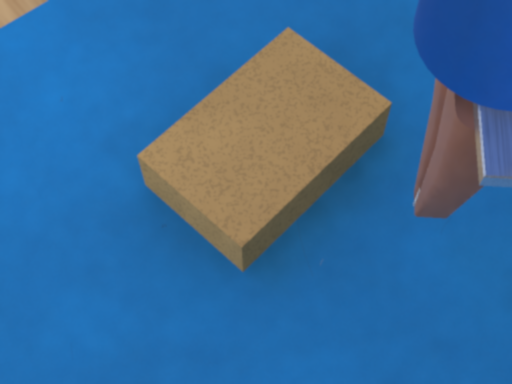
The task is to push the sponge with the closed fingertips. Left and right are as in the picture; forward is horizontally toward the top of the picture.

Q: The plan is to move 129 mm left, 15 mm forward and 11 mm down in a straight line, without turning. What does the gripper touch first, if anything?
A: The sponge
